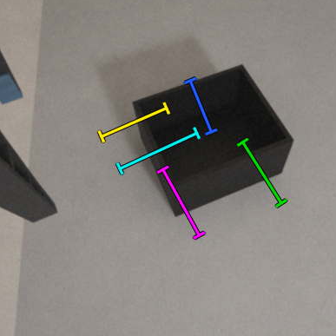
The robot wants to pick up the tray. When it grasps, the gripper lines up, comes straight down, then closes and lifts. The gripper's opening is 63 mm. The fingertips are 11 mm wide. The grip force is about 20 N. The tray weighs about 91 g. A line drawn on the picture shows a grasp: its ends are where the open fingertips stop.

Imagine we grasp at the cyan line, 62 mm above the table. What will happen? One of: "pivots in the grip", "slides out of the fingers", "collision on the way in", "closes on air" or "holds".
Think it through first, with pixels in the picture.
Open fingertips: [119, 168] and [196, 133]
Way in: clear.
Between the pads: nothing. They close 8 mm short of it.
Answer: closes on air
